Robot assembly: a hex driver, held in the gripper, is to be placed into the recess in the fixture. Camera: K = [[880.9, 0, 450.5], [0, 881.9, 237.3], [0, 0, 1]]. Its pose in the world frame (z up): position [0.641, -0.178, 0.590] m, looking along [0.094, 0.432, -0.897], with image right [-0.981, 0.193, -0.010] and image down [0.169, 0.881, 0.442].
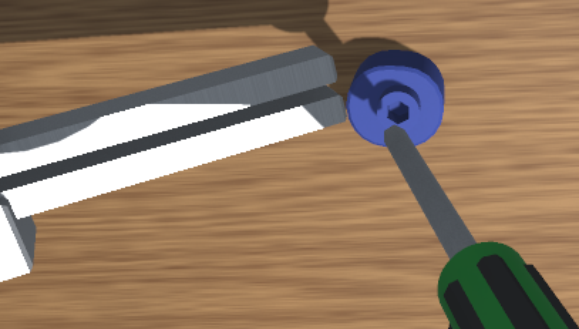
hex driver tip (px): [394, 135]
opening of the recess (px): [398, 112]
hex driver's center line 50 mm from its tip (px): [438, 209]
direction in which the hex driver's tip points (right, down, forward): [-0.26, -0.44, 0.86]
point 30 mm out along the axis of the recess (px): [391, 148]
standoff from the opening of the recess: 17.8 mm
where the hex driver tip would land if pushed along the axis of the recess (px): [398, 114]
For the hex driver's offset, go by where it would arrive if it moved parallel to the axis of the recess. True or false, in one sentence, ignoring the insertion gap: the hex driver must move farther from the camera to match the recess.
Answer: False, it must not move farther from the camera.
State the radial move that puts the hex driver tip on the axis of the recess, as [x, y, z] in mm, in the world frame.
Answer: [-0.2, -0.7, 0.0]
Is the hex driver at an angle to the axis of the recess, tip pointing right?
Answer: no
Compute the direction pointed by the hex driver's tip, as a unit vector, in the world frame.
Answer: [0.26, -0.06, -0.96]
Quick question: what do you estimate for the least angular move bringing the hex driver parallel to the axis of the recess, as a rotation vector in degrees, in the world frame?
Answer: [4, 15, 0]
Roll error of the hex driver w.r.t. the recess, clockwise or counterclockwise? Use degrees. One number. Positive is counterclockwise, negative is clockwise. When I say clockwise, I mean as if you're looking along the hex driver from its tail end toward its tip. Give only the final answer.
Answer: 2
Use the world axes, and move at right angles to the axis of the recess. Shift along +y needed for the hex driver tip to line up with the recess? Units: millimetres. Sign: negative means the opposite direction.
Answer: -0.7
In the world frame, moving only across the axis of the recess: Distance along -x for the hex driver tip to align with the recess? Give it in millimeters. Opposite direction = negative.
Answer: 0.2
